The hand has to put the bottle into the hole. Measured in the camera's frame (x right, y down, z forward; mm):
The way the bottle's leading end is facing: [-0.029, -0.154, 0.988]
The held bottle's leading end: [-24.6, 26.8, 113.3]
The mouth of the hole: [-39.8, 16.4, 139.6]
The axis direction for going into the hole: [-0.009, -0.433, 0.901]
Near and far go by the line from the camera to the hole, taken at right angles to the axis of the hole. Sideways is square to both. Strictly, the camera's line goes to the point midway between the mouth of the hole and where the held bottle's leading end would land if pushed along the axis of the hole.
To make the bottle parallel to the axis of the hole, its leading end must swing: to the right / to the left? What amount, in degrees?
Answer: Left, 5°
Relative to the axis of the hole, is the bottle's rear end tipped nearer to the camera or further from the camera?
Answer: Nearer
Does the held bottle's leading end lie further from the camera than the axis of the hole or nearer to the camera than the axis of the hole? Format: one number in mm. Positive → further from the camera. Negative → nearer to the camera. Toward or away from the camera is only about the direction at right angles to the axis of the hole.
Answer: -7.7
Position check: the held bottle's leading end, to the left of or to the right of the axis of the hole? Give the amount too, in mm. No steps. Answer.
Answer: Right, 13.0 mm
